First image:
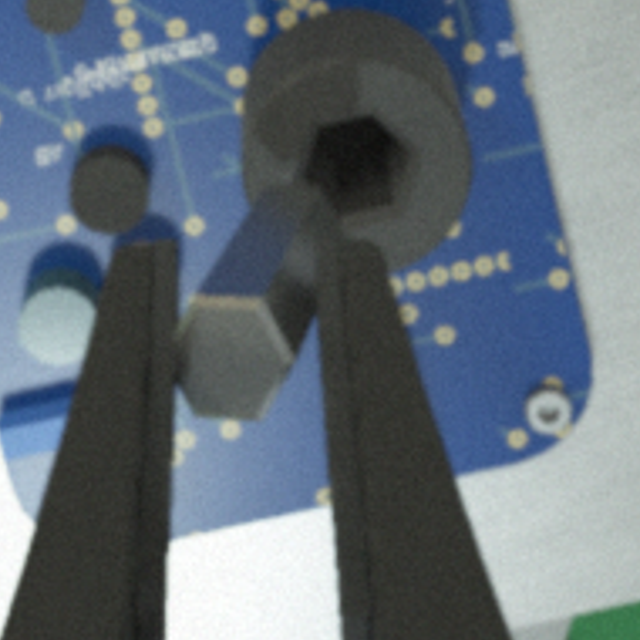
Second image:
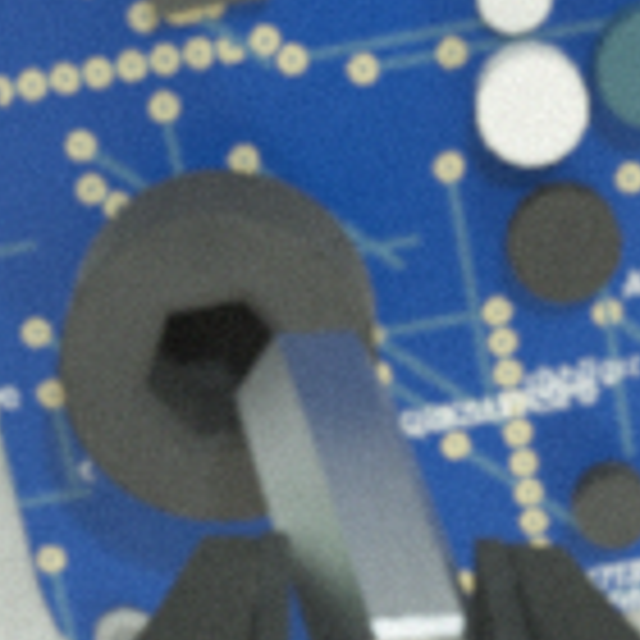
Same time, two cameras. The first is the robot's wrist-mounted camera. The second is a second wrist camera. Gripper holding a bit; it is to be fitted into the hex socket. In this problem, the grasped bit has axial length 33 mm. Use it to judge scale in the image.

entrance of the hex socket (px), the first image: (357, 169)
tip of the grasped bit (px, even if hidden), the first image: (294, 234)
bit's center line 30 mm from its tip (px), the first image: (232, 349)
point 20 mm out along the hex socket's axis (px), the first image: (373, 279)
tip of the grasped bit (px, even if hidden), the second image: (311, 388)
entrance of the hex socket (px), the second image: (218, 374)
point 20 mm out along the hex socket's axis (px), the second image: (207, 479)
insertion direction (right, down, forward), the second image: [-0.04, -0.43, 0.90]
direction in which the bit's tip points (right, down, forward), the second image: [-0.21, -0.59, 0.78]
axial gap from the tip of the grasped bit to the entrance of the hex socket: 8.3 mm
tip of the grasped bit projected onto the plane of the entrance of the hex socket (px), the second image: (311, 348)
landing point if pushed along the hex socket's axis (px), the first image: (291, 191)
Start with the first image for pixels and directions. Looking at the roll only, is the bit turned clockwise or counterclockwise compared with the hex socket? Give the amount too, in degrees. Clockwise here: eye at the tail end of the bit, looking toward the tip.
clockwise, 12.5°
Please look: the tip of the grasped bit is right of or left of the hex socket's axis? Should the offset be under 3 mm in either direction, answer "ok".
left
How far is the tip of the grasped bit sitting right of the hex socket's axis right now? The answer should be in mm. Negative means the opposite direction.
-6.1
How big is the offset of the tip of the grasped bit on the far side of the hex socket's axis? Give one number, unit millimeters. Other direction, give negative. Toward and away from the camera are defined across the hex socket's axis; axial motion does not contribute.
1.3
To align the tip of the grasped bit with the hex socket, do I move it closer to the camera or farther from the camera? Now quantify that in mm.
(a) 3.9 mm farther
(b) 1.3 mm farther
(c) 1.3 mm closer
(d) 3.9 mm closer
c
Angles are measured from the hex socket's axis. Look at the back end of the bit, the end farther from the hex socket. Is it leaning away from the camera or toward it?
Toward it
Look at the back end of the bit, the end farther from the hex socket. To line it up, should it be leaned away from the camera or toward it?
Away
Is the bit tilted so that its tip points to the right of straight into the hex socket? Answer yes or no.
yes
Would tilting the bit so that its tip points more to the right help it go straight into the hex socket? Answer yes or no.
no
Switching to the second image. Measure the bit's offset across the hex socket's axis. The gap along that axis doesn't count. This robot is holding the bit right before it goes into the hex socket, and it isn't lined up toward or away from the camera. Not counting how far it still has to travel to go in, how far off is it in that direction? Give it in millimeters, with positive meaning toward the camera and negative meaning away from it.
+2.1 mm
